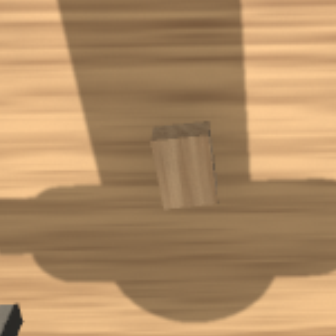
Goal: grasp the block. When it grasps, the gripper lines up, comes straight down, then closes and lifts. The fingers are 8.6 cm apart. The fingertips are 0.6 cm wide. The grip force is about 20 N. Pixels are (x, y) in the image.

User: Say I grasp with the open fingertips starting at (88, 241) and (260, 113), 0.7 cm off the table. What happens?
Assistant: It's held firmly, and lifts cleanly.
